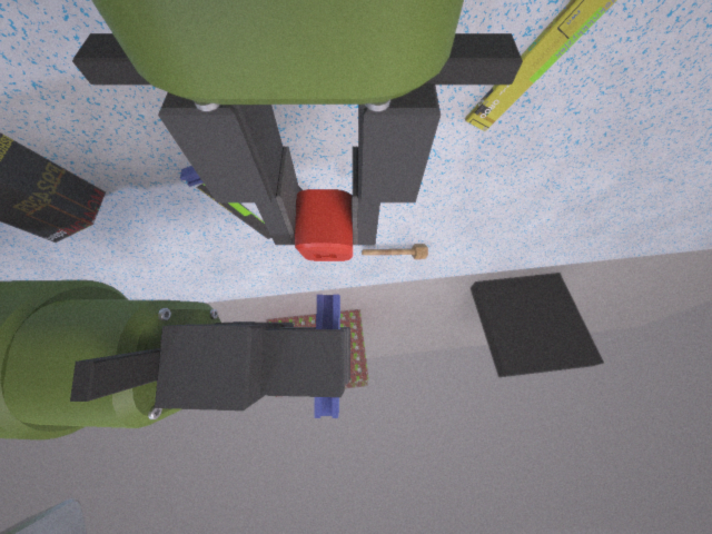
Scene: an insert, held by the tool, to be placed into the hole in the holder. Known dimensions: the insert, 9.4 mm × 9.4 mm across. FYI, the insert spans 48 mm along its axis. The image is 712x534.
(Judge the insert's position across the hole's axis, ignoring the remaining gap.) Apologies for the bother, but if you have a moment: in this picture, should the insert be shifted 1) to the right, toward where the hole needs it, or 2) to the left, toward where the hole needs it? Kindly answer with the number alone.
2
